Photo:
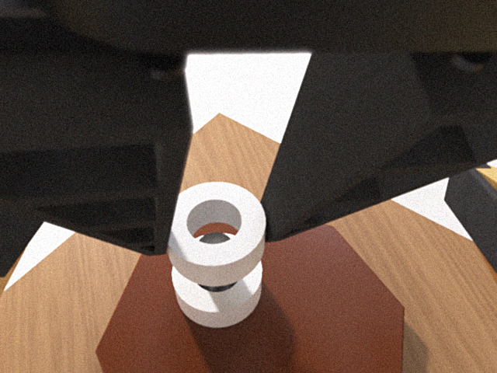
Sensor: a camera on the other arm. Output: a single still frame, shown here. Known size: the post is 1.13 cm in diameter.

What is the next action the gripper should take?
It's lined up and straight, so guide it straight on.
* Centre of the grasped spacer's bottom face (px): (216, 243)
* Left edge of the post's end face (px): (195, 250)
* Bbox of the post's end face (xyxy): [195, 232, 234, 264]
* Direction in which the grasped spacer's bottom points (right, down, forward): [-0.01, 0.65, 0.76]
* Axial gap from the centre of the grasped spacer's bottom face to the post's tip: 1 mm
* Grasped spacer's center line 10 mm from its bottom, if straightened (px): (214, 223)
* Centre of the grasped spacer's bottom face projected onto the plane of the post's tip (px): (216, 245)
